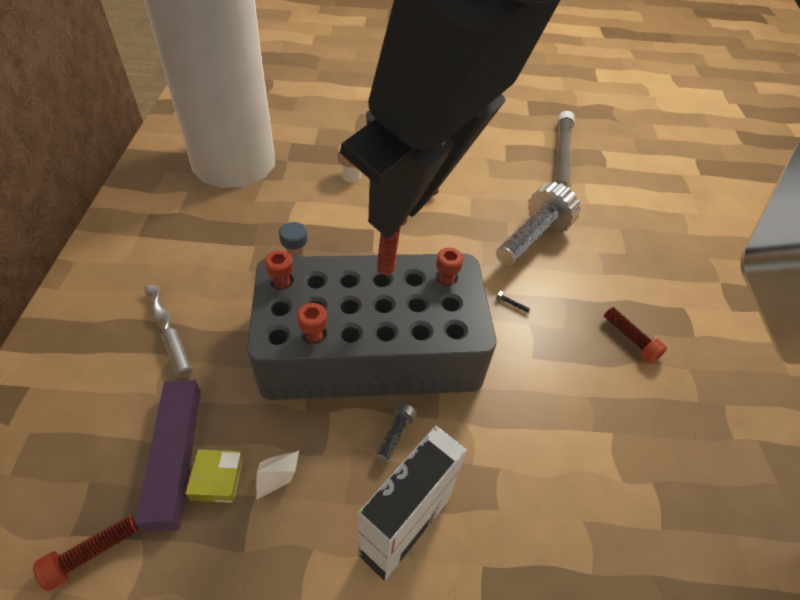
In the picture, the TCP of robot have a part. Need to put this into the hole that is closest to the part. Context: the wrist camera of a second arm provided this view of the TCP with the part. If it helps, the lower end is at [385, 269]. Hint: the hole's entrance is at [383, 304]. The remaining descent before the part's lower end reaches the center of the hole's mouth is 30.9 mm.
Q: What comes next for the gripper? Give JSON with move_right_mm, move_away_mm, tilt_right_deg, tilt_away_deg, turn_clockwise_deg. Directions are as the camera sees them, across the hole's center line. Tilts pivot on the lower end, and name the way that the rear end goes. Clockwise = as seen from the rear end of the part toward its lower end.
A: {"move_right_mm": 0.0, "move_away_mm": 0.3, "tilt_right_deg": -3, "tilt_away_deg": -6, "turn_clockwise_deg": 0}
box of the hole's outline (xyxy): [374, 297, 392, 311]
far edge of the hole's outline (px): [384, 297]
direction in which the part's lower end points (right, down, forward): [-0.11, 0.70, 0.71]
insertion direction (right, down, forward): [-0.05, 0.63, 0.77]
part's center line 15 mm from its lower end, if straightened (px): [386, 249]
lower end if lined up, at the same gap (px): [385, 268]
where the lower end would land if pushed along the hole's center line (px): [383, 304]
